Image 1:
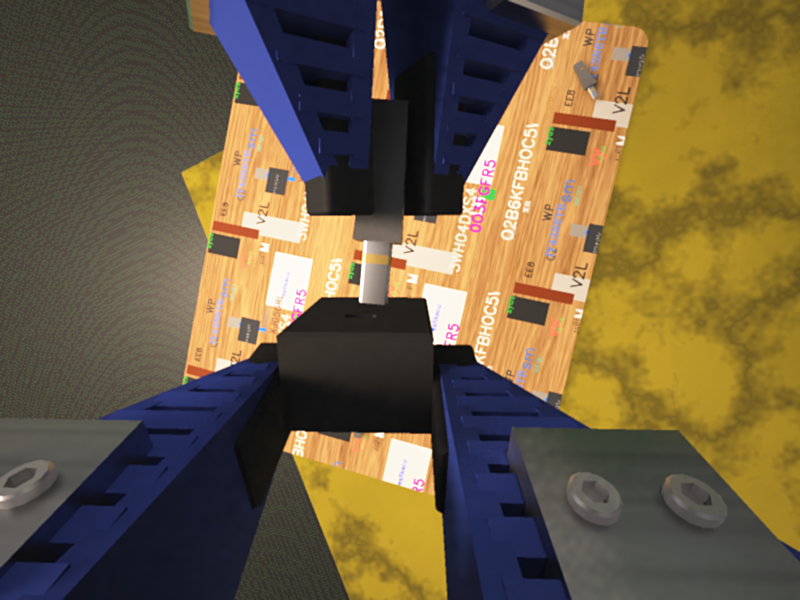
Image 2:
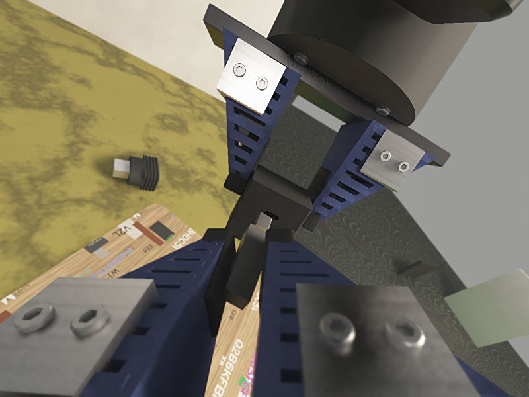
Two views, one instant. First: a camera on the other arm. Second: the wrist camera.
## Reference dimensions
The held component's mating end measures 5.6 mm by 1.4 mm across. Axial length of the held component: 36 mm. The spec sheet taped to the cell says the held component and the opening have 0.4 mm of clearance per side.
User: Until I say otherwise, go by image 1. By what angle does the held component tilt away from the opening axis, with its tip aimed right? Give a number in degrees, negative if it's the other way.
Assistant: -6.2

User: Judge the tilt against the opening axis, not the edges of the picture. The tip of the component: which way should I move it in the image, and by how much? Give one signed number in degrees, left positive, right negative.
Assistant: -6.2°

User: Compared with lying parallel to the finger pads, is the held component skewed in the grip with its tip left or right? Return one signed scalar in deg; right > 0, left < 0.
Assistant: -8.7

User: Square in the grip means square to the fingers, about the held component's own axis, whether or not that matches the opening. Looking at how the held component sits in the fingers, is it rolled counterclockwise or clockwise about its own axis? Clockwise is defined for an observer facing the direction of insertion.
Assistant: clockwise

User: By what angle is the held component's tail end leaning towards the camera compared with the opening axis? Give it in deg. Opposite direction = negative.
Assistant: -7.6

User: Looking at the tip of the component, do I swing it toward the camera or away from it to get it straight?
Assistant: Away
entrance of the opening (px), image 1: (360, 316)
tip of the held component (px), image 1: (373, 303)
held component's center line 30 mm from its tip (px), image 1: (387, 141)
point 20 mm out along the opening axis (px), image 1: (357, 208)
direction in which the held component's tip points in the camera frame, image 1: [-0.09, 0.99, 0.09]
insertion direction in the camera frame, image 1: [0.00, 0.97, 0.23]
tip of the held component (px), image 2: (265, 216)
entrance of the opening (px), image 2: (271, 215)
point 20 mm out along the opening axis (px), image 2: (269, 247)
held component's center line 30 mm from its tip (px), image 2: (241, 279)
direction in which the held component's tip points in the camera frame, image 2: [0.21, -0.49, 0.85]
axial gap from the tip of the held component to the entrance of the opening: 2.5 mm
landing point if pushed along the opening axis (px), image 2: (265, 213)
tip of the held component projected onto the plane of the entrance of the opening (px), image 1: (373, 316)

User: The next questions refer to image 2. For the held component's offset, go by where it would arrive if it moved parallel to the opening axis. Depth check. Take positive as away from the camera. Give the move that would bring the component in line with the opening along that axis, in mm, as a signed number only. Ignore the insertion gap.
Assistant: +0.9

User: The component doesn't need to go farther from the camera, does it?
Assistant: Yes, it does.
